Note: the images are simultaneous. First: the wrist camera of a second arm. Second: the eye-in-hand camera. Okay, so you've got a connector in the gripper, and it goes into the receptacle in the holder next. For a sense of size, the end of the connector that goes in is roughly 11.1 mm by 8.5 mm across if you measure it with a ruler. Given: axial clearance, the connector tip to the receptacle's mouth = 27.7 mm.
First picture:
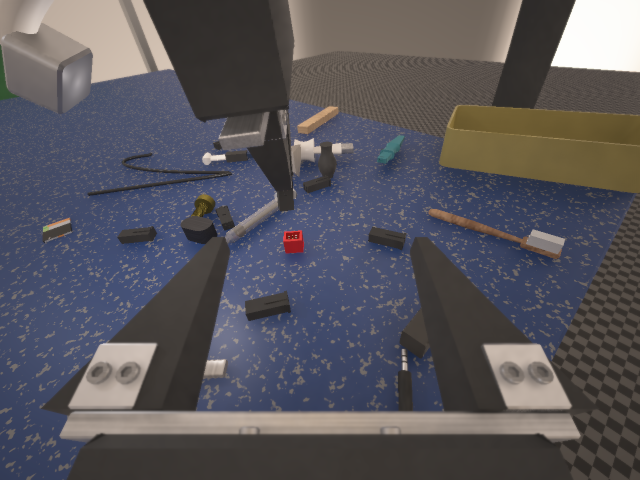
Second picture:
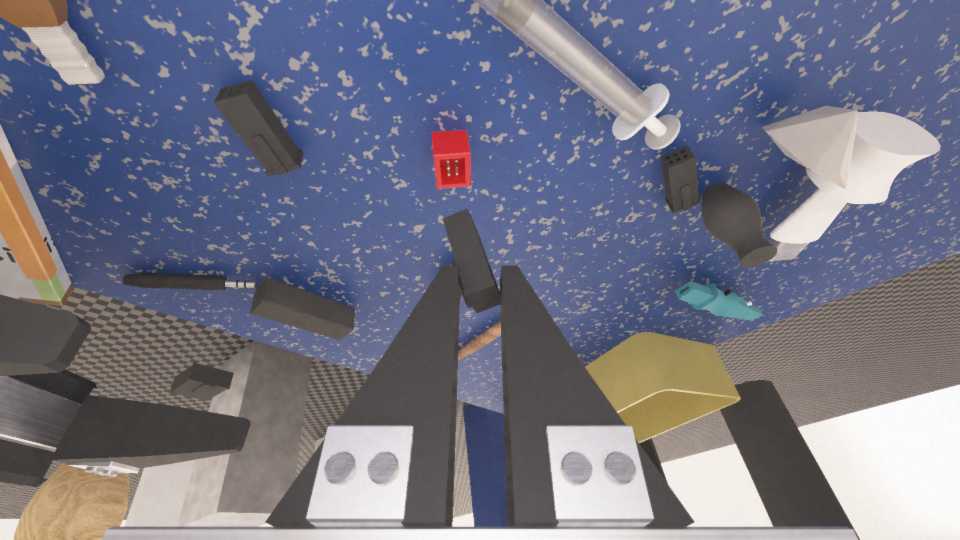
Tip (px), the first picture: [286, 208]
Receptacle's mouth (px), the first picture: [292, 235]
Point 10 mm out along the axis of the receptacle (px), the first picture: [291, 226]
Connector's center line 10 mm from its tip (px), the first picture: [285, 196]
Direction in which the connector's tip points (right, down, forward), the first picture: [0.00, 0.85, 0.52]
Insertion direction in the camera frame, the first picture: [0.07, 0.75, 0.65]
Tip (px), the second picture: [459, 222]
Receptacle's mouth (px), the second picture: [453, 171]
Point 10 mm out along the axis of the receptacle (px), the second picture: [455, 190]
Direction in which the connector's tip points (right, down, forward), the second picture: [-0.27, -0.81, 0.52]
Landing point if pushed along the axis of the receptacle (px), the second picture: [453, 168]
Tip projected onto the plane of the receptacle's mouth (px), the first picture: [290, 235]
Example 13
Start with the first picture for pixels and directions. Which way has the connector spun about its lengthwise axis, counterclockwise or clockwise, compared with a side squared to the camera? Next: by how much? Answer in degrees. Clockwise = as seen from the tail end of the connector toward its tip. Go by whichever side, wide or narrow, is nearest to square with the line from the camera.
Hard to tell from this view: probably between 2 degrees counterclockwise and 31 degrees counterclockwise. I'd look again from closer, or from another side.
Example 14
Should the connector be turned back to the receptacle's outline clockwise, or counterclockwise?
clockwise
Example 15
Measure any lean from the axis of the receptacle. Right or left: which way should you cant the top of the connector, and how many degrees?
Left, 6 degrees
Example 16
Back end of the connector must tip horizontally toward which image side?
Left
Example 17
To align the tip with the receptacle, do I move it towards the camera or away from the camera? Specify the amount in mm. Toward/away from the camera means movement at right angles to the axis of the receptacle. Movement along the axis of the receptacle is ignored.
0 mm
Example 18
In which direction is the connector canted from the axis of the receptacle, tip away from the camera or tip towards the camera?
Towards
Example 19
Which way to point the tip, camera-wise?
Away from the camera.
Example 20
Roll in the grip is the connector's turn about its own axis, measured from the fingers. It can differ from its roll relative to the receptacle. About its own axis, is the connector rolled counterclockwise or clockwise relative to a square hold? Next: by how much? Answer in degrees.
Counterclockwise, 16 degrees
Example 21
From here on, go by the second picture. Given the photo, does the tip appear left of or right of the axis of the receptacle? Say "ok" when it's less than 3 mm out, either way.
ok
